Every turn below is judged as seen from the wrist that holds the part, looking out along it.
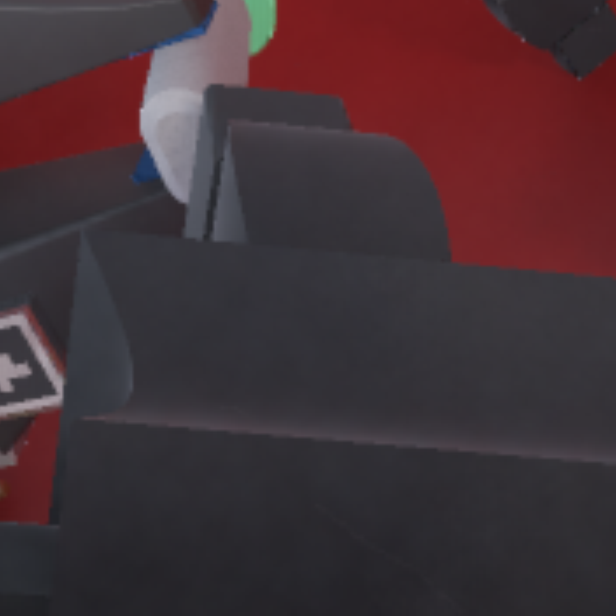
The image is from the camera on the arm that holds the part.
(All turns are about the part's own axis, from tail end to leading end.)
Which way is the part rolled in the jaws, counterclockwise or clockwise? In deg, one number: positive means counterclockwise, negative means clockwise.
-6

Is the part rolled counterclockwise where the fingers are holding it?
no
